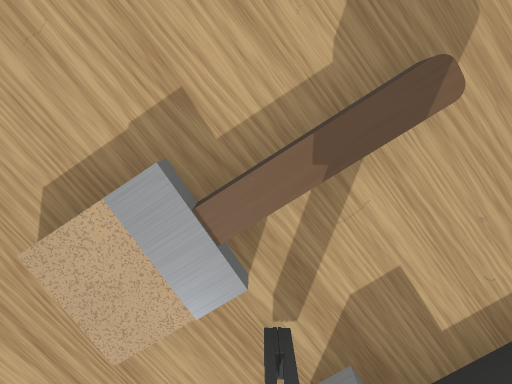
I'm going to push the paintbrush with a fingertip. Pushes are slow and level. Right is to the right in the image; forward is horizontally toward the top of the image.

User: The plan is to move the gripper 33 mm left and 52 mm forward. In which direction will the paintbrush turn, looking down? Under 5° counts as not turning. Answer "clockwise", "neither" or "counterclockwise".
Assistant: neither

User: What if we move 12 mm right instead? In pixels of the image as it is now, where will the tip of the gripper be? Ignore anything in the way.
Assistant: (303, 339)

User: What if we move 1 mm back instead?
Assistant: (276, 340)
